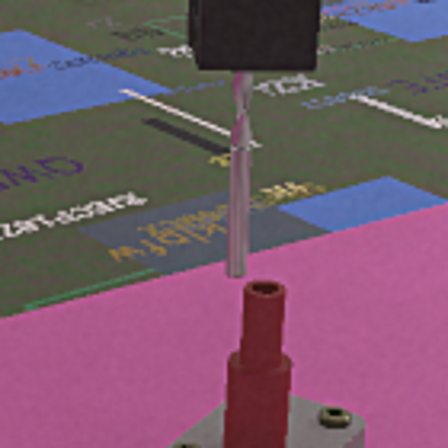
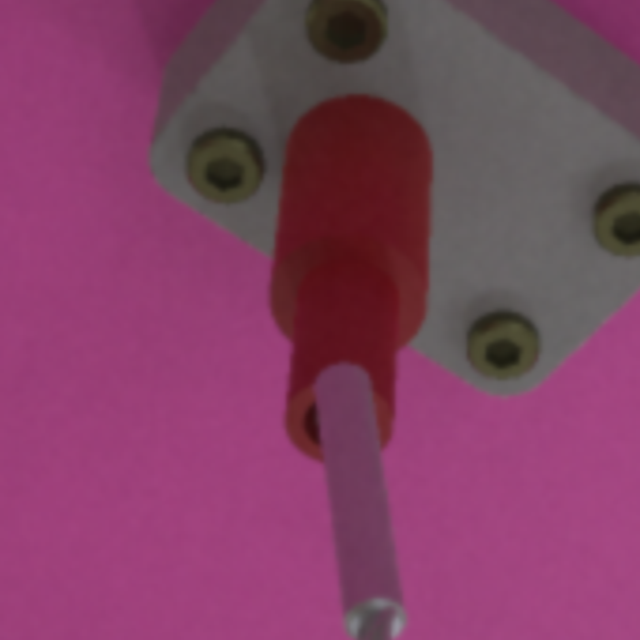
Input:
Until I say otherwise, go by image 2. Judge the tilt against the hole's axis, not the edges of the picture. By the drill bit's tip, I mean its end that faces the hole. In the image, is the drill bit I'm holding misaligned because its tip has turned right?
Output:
No

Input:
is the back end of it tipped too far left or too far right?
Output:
right

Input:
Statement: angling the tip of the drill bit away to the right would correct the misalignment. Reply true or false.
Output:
true

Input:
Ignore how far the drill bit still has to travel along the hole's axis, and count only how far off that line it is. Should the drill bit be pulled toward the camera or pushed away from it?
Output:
pushed
